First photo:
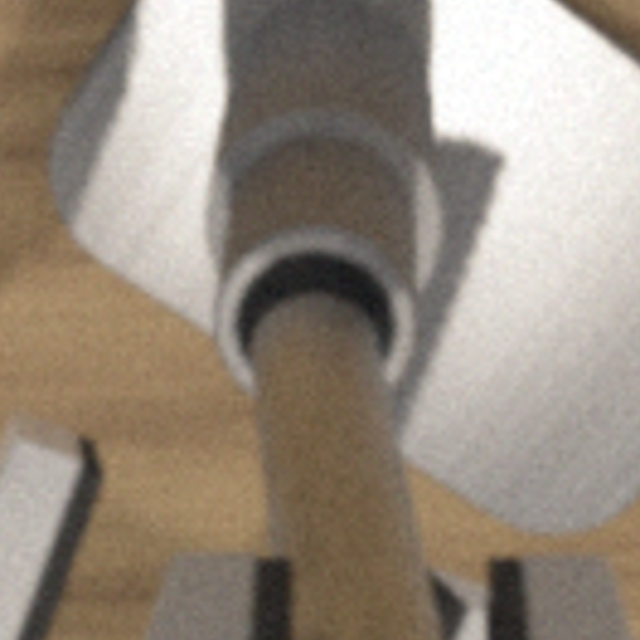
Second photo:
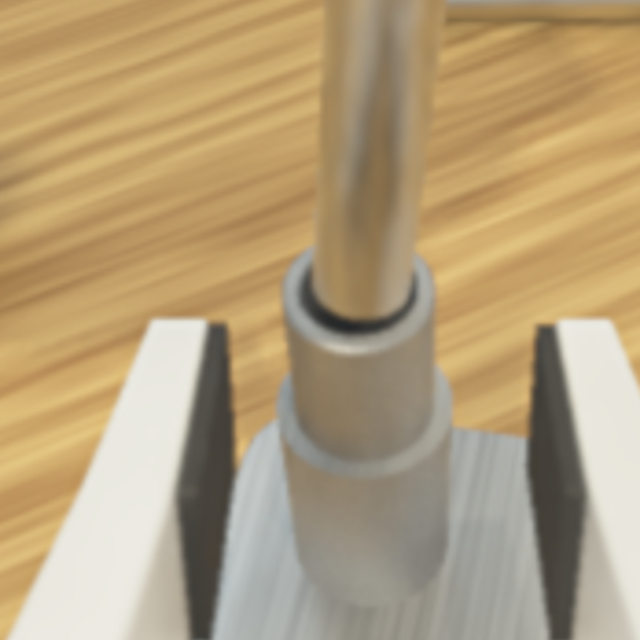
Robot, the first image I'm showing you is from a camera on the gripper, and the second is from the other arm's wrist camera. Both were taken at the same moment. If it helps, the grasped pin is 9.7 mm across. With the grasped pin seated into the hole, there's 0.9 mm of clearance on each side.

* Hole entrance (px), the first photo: (315, 327)
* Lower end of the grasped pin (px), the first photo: (314, 355)
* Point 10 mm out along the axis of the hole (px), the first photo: (311, 386)
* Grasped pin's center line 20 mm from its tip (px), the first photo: (335, 483)
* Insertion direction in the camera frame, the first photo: [0.00, -0.58, 0.81]
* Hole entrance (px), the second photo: (358, 288)
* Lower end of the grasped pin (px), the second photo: (361, 281)
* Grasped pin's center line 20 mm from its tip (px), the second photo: (375, 124)
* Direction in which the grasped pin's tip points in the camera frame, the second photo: [-0.07, 0.58, 0.81]
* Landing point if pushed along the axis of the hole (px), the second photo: (362, 296)
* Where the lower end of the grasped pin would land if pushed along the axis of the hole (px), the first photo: (315, 342)
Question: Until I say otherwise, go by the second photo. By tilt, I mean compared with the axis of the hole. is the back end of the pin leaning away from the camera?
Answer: yes
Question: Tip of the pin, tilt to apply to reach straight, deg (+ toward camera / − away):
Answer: -2°
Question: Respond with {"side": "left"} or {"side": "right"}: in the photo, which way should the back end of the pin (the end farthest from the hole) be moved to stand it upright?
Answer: {"side": "left"}
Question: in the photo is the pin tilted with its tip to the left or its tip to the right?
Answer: left
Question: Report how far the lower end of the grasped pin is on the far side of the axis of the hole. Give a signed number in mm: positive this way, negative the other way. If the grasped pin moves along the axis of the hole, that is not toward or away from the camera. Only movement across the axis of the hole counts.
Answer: -1.1
